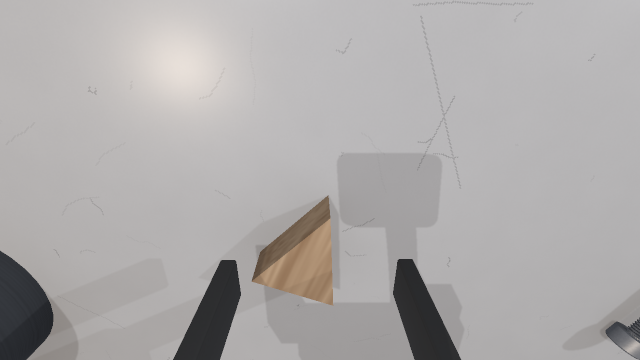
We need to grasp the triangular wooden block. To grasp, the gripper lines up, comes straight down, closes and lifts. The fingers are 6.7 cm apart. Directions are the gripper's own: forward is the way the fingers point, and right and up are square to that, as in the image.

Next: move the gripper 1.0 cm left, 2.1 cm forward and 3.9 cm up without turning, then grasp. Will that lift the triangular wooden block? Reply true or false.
false
